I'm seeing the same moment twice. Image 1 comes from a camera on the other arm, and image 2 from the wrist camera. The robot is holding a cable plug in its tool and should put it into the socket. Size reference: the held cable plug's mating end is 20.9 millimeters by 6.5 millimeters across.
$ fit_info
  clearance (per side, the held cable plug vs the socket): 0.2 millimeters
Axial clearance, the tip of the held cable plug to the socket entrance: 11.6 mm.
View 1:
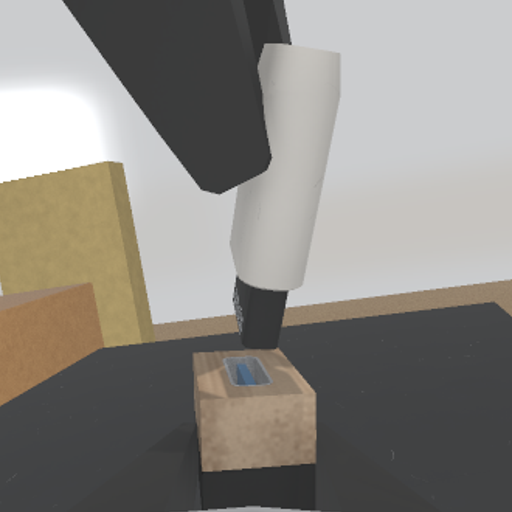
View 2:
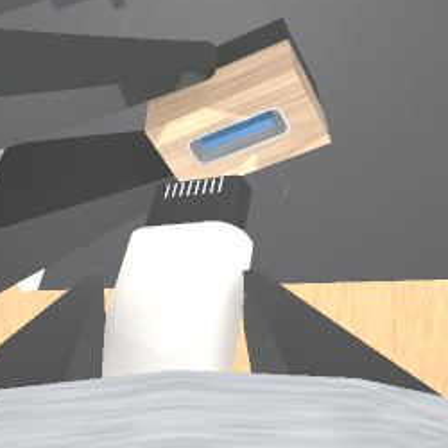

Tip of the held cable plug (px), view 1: [253, 322]
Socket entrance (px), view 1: [245, 370]
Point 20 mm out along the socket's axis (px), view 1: [244, 274]
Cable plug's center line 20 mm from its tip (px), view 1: [270, 222]
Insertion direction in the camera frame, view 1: [0.02, 1.00, 0.08]
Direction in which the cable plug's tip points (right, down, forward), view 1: [-0.15, 0.93, 0.35]
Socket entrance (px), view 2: [237, 137]
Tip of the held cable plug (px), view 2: [203, 188]
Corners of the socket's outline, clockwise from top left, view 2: [186, 143], [276, 107], [289, 131], [201, 165]
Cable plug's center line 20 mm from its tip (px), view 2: [181, 276]
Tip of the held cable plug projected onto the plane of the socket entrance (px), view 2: [202, 152]
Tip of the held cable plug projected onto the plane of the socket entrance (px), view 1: [254, 382]
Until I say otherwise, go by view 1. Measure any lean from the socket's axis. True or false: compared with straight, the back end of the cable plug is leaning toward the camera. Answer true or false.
true
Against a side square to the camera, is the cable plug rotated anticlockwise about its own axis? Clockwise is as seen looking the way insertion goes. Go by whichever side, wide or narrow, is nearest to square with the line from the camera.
Yes
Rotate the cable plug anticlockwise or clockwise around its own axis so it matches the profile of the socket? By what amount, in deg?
0°
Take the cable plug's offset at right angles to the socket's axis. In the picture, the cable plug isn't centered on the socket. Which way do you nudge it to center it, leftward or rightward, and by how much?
Leftward, 1.7 mm
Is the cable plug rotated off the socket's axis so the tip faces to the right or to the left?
Left
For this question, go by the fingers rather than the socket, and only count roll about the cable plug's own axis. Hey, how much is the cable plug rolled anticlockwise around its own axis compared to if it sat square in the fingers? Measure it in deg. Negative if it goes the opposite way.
29
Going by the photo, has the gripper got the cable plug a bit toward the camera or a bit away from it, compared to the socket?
A bit toward the camera, 8.6 mm.
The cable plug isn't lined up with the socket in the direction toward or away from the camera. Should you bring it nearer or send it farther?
Farther
